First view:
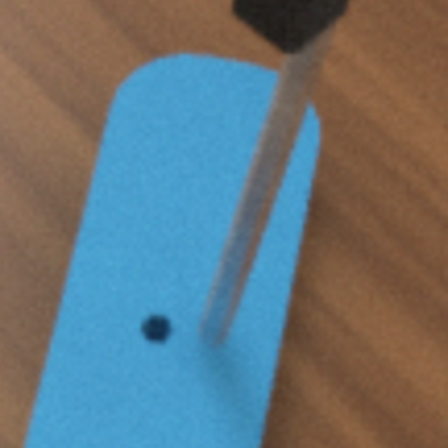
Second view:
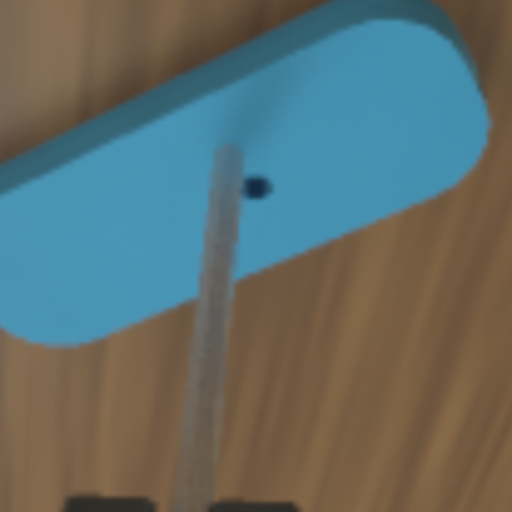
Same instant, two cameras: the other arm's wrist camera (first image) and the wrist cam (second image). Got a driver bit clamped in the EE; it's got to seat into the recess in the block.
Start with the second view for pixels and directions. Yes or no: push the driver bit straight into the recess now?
No. Tilt the driver bit's tail end 4 degrees to the right, pivoting on its leading end. Turn it 15 degrees anticlockwise, as seen from its tail end. Move the driver bit 3.0 mm to the right and 5.5 mm away from the viewer. Then slide it straight in.
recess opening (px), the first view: [157, 328]
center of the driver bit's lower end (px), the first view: [211, 336]
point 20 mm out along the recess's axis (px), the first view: [177, 225]
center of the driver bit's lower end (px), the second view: [229, 155]
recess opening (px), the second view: [255, 188]
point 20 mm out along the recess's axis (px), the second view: [258, 302]
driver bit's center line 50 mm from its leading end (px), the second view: [195, 482]
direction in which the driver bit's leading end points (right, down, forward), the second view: [0.05, -0.73, 0.68]
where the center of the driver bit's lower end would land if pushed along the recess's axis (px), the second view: [229, 151]
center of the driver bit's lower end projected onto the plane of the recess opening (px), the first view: [210, 339]

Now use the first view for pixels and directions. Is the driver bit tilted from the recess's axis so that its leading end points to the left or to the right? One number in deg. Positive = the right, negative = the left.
-3

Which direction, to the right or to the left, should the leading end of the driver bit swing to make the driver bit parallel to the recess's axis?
right
